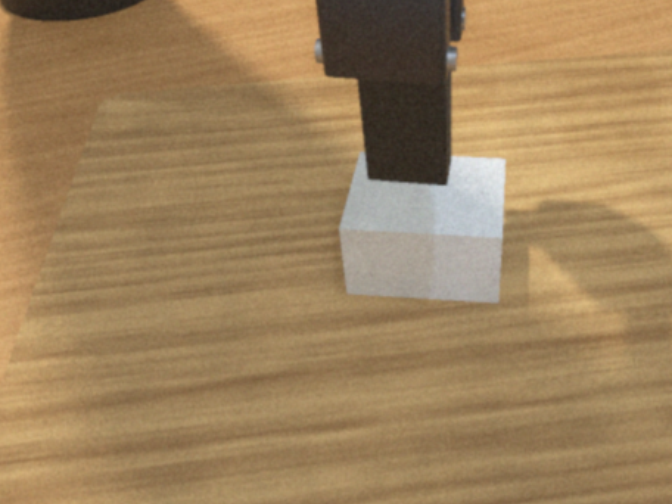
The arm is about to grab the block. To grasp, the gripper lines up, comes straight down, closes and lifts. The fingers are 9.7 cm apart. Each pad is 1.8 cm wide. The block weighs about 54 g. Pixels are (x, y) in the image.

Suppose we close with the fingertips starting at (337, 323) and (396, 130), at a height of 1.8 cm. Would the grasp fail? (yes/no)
no
